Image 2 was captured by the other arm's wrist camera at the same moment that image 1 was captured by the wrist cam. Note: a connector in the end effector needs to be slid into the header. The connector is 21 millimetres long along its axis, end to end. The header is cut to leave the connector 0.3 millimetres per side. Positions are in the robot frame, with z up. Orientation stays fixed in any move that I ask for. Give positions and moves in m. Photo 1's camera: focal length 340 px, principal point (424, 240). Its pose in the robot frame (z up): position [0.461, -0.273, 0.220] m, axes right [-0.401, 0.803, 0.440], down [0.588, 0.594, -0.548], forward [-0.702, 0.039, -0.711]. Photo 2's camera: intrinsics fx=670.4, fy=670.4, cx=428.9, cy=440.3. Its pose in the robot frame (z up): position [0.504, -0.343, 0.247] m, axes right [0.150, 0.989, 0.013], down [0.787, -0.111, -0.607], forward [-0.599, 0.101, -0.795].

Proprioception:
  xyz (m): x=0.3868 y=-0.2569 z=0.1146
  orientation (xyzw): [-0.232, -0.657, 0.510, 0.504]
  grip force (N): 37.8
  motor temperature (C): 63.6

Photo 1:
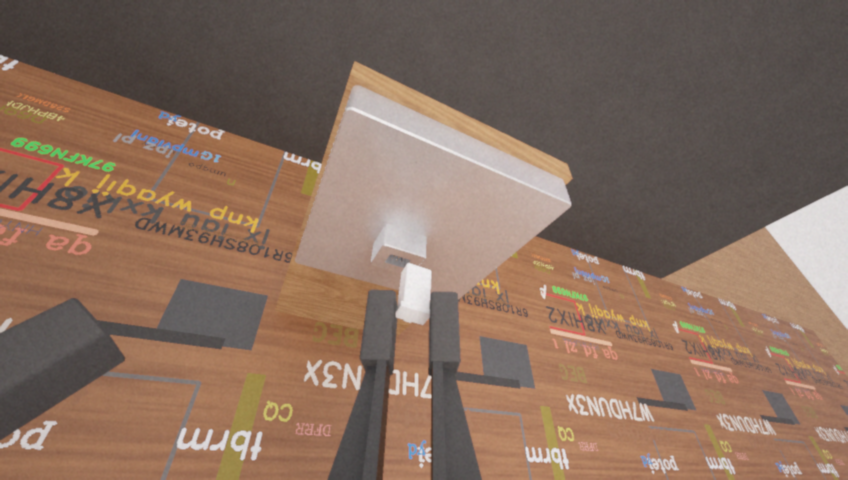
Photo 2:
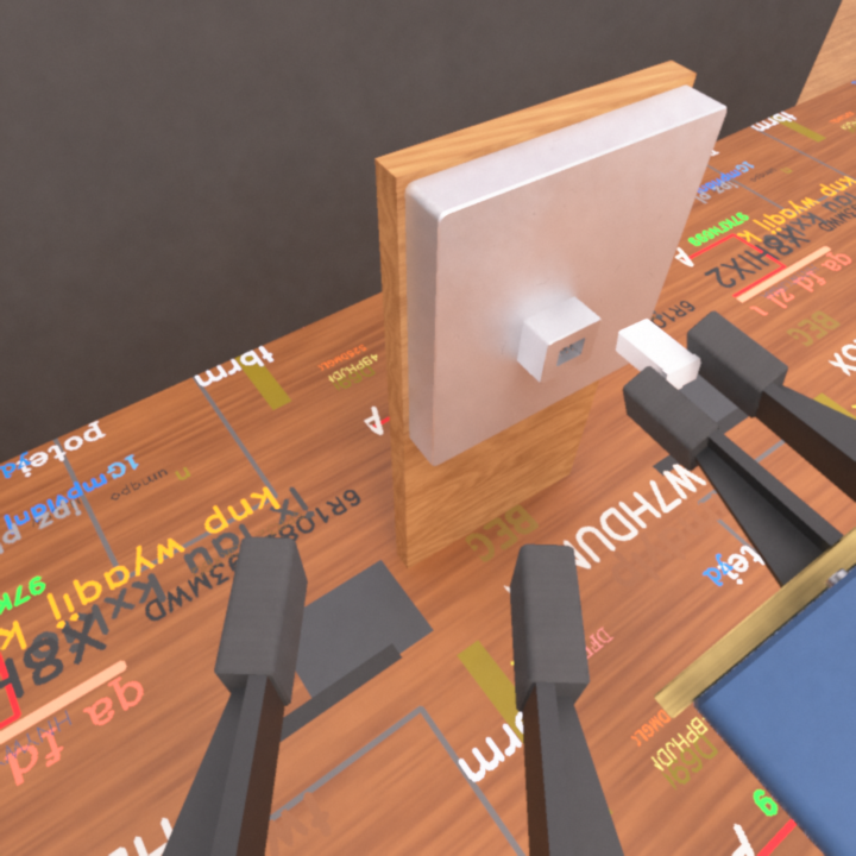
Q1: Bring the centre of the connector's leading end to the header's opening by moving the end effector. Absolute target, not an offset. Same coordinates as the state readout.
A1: x=0.3683 y=-0.2651 z=0.0903
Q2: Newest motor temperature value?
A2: 63.6 C
